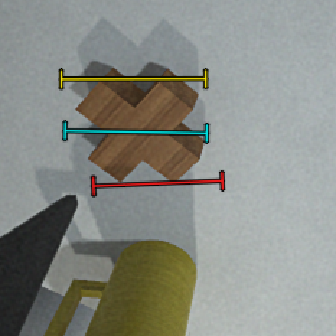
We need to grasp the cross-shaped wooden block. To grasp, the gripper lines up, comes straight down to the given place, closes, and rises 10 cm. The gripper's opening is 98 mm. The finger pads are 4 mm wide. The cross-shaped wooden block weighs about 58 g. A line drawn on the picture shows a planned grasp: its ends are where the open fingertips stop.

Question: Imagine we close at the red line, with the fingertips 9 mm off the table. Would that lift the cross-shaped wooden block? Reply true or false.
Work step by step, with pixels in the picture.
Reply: Open fingertips: [93, 186] and [222, 180]
Way in: clear.
Between the pads: nothing. They close 8 mm to the side of it.
Answer: false
